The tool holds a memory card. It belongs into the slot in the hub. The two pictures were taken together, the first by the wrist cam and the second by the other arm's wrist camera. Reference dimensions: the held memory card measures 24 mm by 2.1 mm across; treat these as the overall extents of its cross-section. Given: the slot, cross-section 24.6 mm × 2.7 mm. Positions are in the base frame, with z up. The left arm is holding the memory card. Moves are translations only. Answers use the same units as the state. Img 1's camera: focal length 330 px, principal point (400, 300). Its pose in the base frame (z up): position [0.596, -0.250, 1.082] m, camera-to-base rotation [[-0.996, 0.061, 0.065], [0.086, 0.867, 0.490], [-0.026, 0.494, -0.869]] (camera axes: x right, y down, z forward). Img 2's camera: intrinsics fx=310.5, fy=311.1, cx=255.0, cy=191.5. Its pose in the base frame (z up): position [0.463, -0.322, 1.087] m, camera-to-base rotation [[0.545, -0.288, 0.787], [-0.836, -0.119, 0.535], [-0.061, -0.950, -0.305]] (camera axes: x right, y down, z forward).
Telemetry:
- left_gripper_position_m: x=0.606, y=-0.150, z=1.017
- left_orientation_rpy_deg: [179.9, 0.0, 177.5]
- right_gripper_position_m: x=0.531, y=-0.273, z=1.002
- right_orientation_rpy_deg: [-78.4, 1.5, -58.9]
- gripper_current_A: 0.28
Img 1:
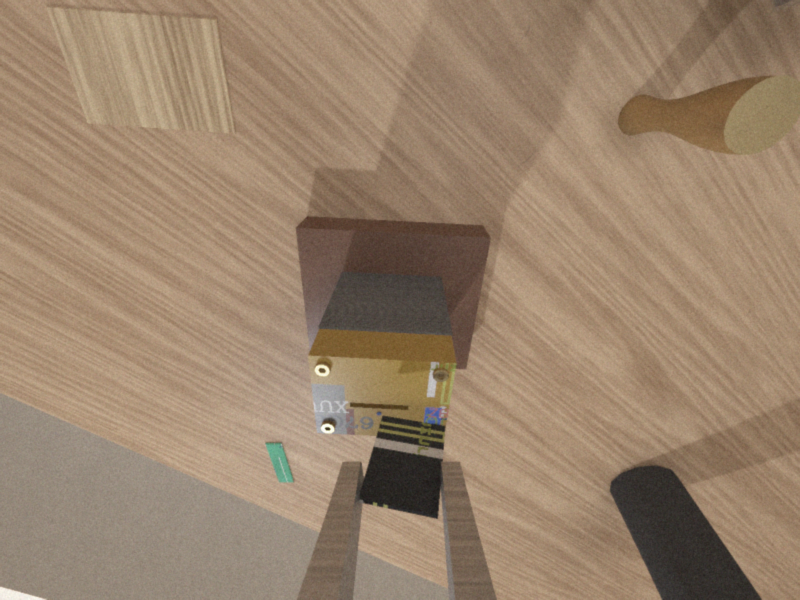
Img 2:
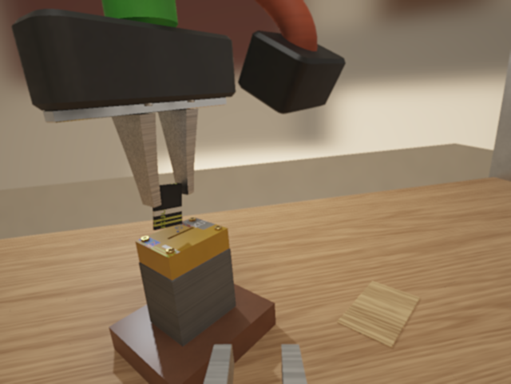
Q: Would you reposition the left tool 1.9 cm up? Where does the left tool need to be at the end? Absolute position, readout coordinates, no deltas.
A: x=0.606, y=-0.150, z=1.036

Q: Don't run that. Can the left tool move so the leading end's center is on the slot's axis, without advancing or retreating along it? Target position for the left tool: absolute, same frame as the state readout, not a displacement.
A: x=0.621, y=-0.146, z=1.017
